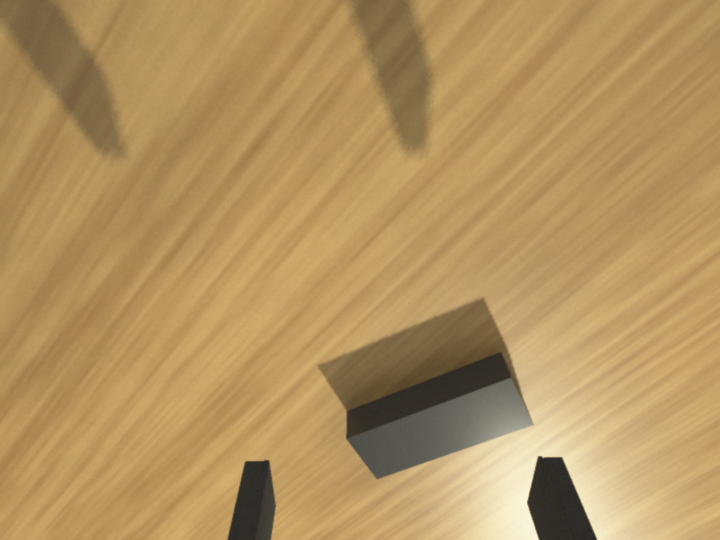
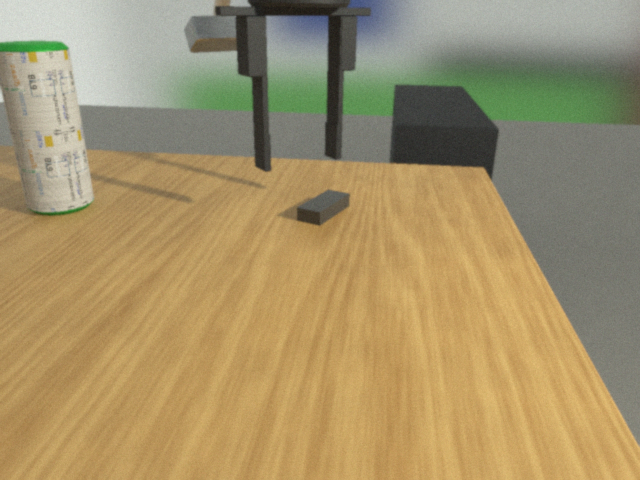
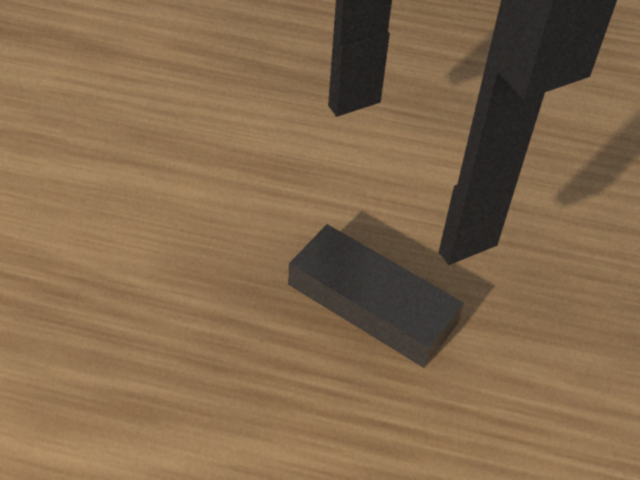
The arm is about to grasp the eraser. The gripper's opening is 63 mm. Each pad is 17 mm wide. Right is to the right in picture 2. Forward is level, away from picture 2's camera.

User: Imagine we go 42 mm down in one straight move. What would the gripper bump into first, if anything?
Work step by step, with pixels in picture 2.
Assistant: Path of the gripper's tip: [299, 163] to [299, 209]
Height above the table: 42 mm to 1 mm
After 31 mm, a finger hits the eraser at [335, 194].
Answer: The eraser
